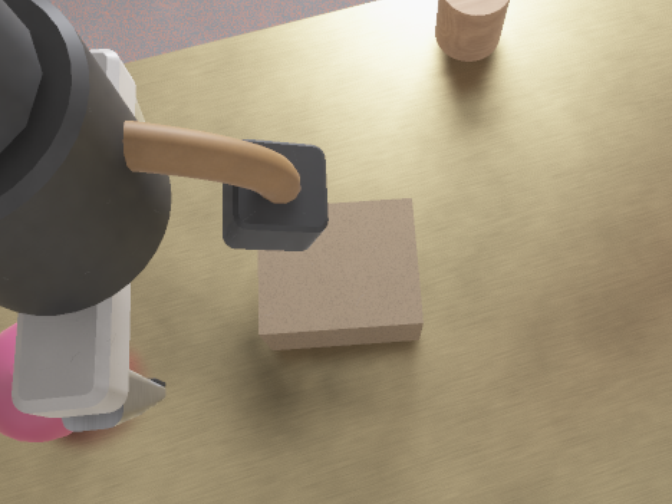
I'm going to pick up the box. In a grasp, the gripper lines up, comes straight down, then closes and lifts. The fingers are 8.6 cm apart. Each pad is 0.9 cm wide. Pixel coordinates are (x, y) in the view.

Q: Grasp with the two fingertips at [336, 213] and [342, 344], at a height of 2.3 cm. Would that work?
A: Yes
